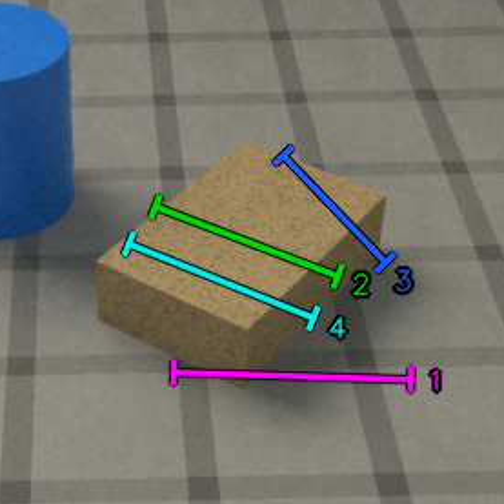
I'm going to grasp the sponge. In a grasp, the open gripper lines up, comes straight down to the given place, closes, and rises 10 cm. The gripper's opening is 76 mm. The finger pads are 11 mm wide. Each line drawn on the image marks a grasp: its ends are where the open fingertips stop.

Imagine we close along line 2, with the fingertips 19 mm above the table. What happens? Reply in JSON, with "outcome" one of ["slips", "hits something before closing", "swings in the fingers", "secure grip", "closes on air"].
{"outcome": "secure grip"}
